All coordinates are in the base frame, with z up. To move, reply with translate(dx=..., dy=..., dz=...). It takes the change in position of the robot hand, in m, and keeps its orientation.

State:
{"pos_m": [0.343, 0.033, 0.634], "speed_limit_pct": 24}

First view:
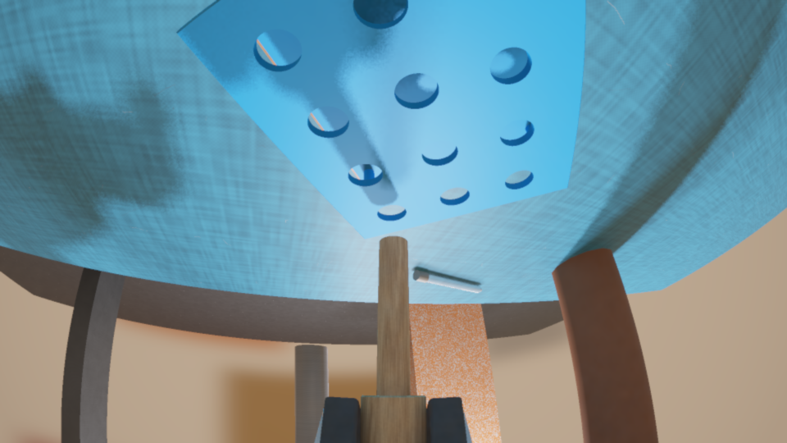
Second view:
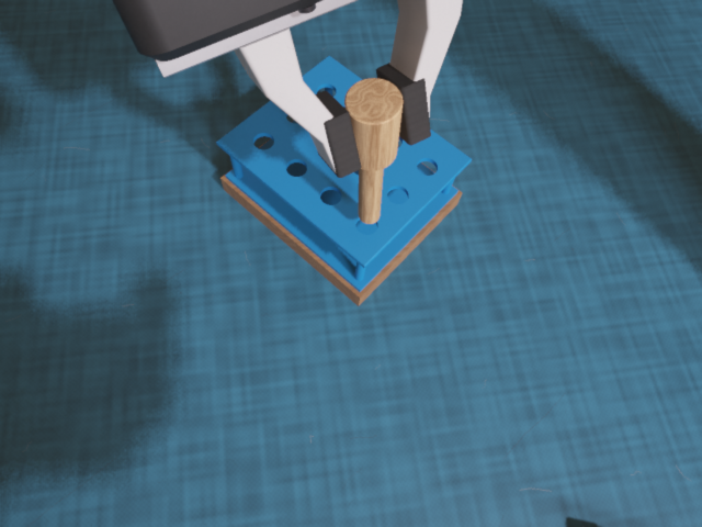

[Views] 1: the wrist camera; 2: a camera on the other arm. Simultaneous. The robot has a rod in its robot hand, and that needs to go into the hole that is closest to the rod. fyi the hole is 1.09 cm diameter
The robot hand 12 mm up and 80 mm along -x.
translate(dx=-0.080, dy=0.000, dz=0.012)
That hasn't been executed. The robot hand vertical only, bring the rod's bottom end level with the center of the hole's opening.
translate(dx=0.000, dy=0.000, dz=-0.012)
